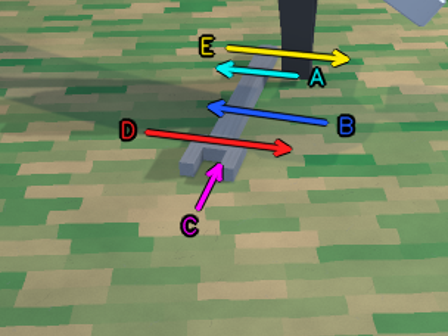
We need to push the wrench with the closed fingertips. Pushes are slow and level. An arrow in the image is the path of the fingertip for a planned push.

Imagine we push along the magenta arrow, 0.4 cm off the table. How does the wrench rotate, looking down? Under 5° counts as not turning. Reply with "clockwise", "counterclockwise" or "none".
none
